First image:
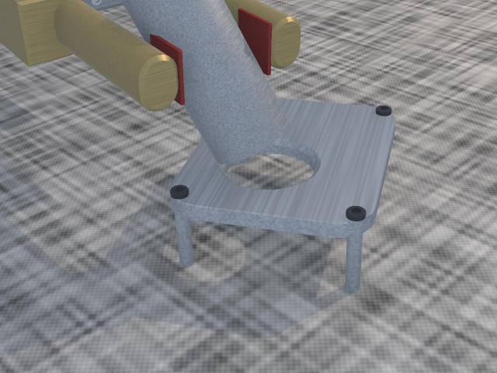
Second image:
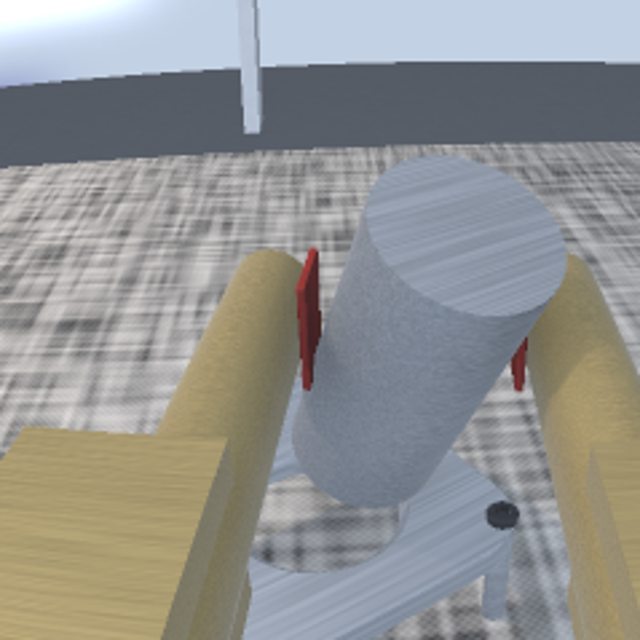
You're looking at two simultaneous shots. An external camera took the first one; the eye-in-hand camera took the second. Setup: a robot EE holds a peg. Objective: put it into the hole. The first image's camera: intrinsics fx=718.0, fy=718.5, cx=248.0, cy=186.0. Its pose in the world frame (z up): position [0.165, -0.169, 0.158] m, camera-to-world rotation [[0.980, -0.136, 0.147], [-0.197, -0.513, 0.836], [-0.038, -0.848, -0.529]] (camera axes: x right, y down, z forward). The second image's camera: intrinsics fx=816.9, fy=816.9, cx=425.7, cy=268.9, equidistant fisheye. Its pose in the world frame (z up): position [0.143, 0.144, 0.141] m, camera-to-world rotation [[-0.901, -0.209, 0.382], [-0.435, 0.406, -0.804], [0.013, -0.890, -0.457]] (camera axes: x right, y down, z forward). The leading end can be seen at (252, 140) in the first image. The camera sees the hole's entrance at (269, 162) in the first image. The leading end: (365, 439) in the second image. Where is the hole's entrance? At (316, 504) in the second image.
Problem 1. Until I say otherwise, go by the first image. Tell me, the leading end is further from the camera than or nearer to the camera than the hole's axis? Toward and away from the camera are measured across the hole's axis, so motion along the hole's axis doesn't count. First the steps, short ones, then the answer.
The first image: leading end at (252, 140), hole at (269, 162)
The second image: leading end at (365, 439), hole at (316, 504)
Let g be the gap along the axis, d the offset away from the first image's camera, and s the offset to the right in the first image
s ≈ -5.7 mm
In the first image it looks 7.6 mm out along the axis: 0.87 g + 0.5 d + 0.01 s = 7.6
In the second image it looks 11.3 mm out along the axis: 0.73 g - 0.47 d + 0.5 s = 11.3
Solving: g = 13.8 mm, d = -8.7 mm
Final answer: nearer
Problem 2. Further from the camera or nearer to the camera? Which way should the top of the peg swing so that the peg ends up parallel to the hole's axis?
nearer
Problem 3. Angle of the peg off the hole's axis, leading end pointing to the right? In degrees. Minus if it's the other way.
26
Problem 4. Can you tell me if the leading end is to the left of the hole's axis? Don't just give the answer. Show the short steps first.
Leading end at (252, 140), hole at (269, 162)
Gap along the axis ≈ 13.9 mm
Pushed straight in, it lands at (253, 175)
Its miss has a component of 16.1 px to the left
Scale that way ≈ 2.84 px/mm
Offset = 16.1 / 2.84 = 5.7 mm
Final answer: yes
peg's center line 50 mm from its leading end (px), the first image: (177, 7)
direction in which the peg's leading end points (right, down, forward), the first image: [0.47, 0.81, 0.36]
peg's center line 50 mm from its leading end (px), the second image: (446, 276)
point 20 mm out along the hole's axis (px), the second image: (309, 424)
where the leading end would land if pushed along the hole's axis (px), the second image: (367, 493)
